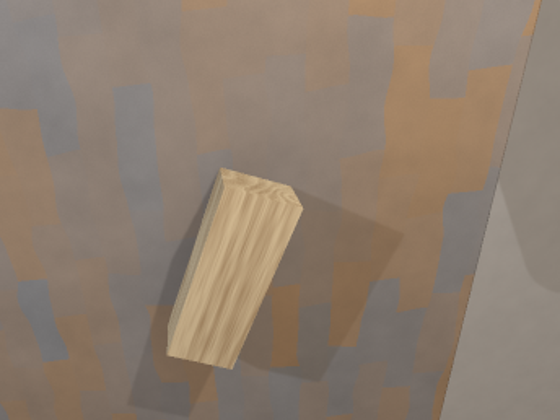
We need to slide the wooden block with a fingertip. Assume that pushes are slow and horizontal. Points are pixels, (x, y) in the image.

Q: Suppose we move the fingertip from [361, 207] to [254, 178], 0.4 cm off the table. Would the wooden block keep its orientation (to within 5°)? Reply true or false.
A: false
